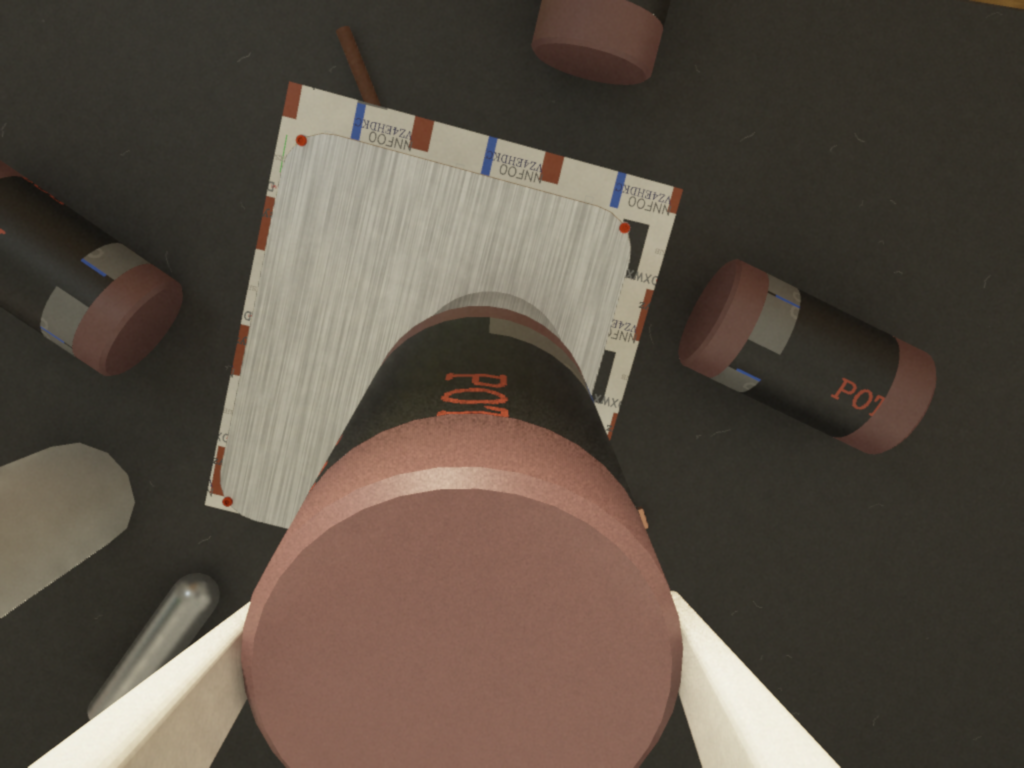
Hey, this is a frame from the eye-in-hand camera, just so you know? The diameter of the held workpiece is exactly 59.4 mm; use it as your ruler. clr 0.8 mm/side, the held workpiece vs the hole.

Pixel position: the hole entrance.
(489, 369)
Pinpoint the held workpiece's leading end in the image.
(480, 411)
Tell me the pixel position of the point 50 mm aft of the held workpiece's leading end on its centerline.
(476, 486)
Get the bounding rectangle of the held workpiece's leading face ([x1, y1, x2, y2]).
[379, 312, 580, 502]
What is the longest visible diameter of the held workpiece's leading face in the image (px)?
201 px
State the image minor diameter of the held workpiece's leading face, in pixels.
189 px
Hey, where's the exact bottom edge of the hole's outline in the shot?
(490, 444)
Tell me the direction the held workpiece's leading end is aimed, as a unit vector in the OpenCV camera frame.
[-0.03, -0.29, 0.96]
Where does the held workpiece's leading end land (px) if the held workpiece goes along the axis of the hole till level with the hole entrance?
(493, 365)
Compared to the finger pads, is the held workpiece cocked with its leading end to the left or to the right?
Left
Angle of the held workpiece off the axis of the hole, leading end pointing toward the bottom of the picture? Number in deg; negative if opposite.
-7
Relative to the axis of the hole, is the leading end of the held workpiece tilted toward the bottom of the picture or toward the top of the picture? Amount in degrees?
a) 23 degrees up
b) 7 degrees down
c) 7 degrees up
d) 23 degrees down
c
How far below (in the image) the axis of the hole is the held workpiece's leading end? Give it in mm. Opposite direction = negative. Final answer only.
-1.3
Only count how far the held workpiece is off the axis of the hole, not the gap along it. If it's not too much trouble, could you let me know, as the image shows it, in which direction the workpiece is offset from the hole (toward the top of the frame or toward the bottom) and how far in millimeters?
Toward the top of the frame, 1.3 mm
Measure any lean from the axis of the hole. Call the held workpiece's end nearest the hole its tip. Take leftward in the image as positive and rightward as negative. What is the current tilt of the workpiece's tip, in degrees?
2°
